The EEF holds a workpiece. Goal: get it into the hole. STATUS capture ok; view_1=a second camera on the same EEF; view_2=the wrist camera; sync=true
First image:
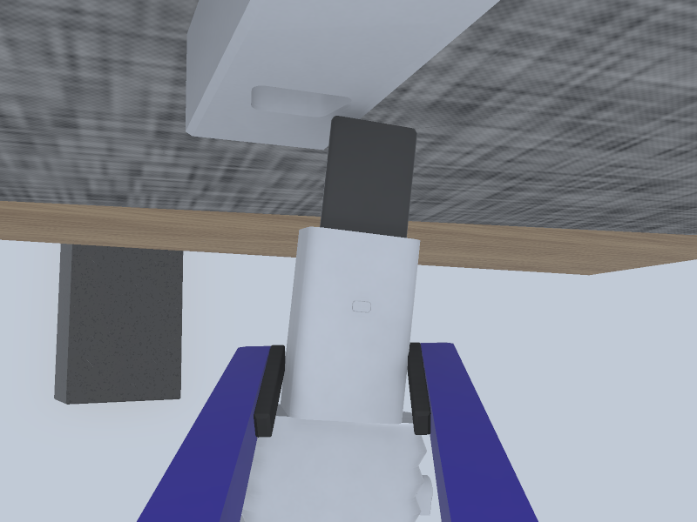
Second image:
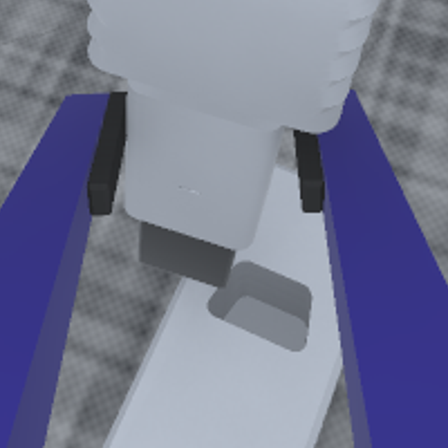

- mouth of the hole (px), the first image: [296, 103]
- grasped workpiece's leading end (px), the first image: [369, 127]
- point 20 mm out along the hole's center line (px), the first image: [297, 225]
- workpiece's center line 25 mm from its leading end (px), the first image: [354, 273]
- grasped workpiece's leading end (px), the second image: [189, 251]
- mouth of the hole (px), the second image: [264, 302]
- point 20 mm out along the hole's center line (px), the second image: [265, 258]
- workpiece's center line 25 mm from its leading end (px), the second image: [201, 170]
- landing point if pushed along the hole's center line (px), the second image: [189, 255]
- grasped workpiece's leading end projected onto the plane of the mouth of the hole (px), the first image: [369, 117]
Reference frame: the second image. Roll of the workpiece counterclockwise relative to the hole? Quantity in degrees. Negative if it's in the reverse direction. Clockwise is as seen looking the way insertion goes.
8
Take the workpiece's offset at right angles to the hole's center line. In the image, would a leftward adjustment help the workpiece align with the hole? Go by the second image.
No
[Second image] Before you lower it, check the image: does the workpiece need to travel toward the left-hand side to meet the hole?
No
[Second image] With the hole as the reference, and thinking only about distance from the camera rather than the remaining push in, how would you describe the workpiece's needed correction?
Closer to the camera
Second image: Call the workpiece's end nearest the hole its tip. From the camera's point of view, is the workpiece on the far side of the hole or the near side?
The far side
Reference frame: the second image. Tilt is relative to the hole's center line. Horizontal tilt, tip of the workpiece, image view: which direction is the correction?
Right
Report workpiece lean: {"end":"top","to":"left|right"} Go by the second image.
{"end":"top","to":"right"}
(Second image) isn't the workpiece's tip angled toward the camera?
yes
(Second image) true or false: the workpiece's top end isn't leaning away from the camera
false
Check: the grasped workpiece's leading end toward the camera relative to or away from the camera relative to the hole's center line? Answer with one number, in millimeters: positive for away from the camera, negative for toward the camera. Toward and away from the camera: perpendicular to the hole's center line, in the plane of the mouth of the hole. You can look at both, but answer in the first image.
7
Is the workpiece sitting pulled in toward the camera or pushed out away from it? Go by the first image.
Pushed out away from the camera, 7 mm.
